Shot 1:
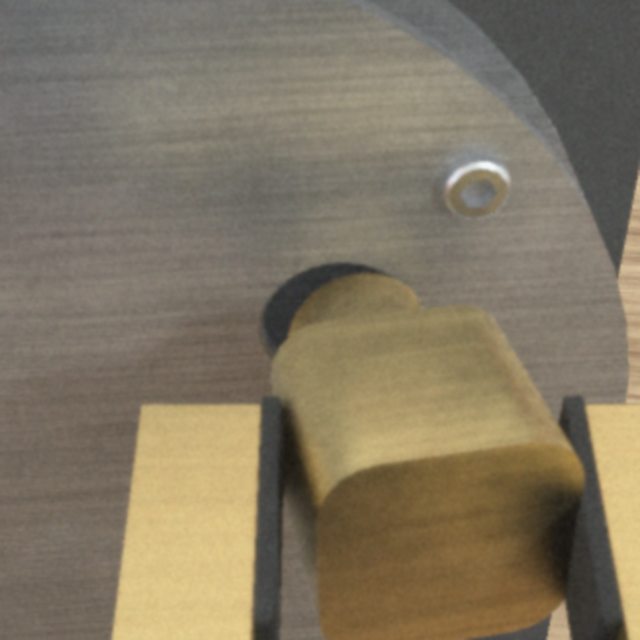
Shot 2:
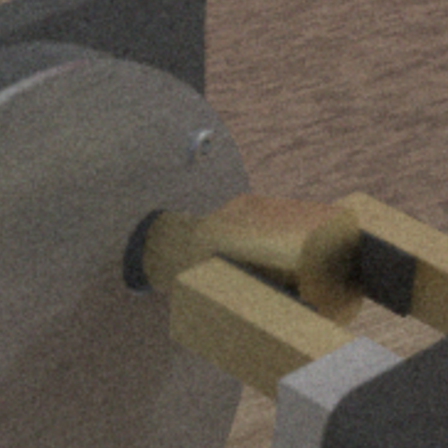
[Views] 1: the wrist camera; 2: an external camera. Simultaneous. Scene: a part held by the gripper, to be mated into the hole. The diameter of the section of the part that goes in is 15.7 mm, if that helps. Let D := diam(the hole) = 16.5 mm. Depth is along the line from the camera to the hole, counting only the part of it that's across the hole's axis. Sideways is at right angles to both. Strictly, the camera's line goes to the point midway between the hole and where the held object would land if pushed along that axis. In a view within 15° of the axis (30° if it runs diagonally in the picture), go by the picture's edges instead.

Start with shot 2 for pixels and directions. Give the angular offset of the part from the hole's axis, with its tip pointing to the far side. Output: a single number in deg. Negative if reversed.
-1
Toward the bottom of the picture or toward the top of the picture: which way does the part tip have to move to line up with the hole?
Down
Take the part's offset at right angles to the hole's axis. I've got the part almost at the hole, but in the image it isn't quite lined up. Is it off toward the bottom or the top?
top
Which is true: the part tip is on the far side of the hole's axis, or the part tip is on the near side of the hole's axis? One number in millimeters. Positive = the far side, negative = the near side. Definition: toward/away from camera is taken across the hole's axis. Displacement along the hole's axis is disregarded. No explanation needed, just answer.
1.6
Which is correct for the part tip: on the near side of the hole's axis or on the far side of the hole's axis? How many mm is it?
Far side, 1.6 mm
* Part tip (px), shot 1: (356, 332)
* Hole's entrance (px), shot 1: (337, 325)
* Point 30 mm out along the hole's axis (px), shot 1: (366, 528)
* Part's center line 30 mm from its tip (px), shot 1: (428, 503)
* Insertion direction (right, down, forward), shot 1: [-0.08, -0.68, 0.73]
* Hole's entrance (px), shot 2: (151, 252)
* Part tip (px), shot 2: (164, 250)
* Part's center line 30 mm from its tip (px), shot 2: (299, 272)
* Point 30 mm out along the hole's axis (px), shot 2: (276, 301)
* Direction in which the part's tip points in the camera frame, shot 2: [-0.80, -0.03, 0.60]
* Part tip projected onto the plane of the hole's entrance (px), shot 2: (158, 248)
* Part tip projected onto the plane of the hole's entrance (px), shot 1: (355, 323)
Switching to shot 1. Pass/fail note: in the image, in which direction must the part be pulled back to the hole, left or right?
Left
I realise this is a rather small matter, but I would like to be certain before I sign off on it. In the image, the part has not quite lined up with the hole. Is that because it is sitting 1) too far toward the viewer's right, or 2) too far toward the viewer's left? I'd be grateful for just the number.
1
